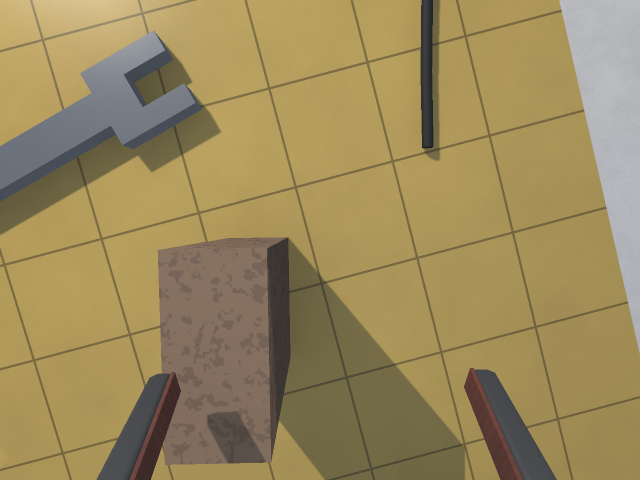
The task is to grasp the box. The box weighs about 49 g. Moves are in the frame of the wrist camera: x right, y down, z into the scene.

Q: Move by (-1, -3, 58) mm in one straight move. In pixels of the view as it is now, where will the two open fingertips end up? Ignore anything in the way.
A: (228, 323) and (411, 321)

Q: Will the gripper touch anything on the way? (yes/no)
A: yes

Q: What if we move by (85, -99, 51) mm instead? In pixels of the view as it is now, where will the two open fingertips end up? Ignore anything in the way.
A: (430, 93) and (622, 93)

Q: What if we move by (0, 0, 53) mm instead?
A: (226, 332) and (416, 330)

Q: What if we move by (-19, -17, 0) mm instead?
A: (108, 319) and (397, 316)

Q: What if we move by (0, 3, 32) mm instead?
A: (212, 355) and (431, 352)

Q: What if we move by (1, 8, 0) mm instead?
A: (183, 408) and (471, 404)
